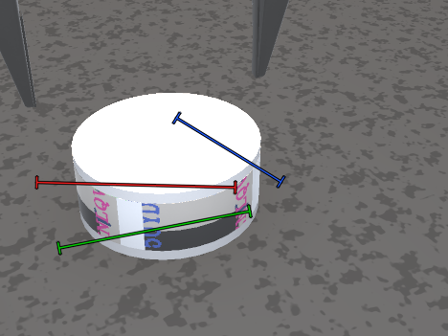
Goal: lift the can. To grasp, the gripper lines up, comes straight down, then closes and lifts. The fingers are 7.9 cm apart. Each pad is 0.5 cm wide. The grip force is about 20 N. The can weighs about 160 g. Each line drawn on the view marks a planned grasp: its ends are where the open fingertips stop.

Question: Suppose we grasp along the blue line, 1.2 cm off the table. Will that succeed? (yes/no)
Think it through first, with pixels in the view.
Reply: Open fingertips: (176, 117) and (280, 181)
Way in: clear.
The fingers overlap it by 2.3 cm from their tips.
They meet a corner or a slope.
That's too steep for friction to hold.
Answer: no
